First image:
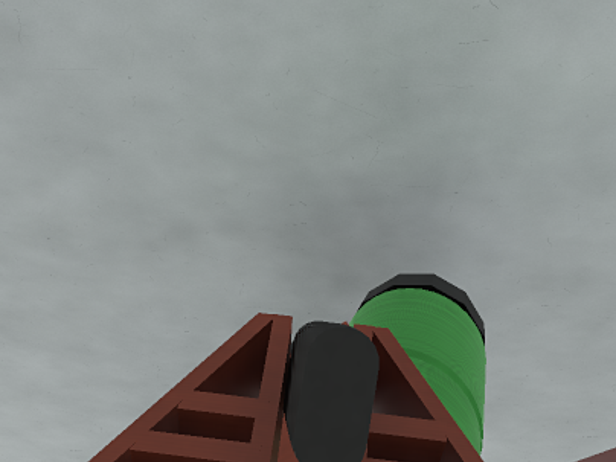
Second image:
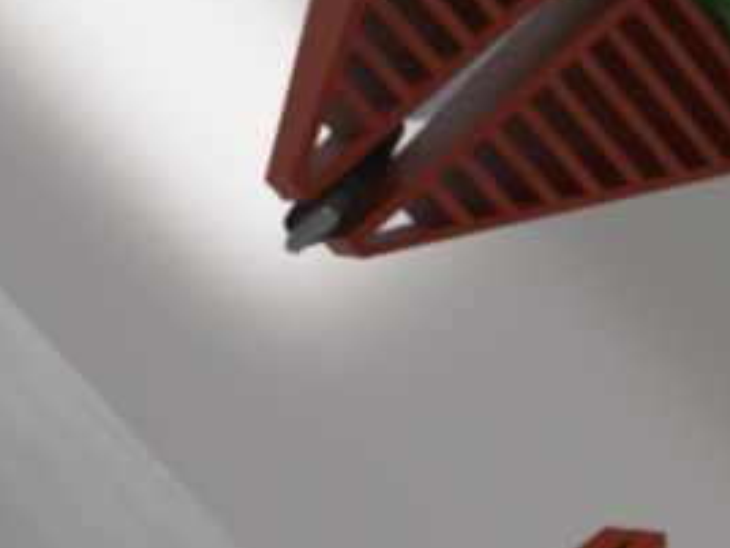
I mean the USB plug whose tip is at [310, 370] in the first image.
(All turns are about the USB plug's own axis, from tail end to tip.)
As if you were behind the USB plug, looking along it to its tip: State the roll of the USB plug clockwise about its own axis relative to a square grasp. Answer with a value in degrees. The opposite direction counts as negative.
3
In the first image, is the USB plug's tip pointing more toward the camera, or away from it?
Away
